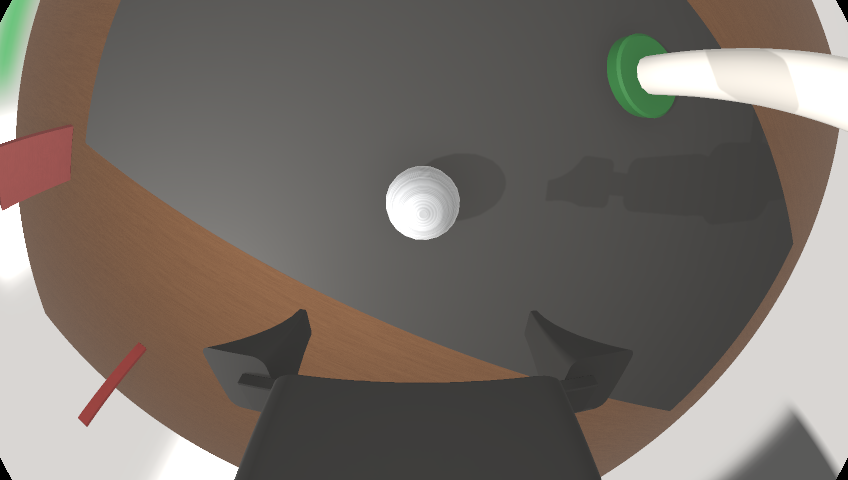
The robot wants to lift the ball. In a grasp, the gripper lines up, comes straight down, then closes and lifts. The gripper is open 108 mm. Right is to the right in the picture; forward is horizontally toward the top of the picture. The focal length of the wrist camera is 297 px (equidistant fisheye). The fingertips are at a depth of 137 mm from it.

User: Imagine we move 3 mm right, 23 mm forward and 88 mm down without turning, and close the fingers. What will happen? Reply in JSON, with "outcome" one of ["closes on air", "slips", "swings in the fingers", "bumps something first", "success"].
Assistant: {"outcome": "closes on air"}
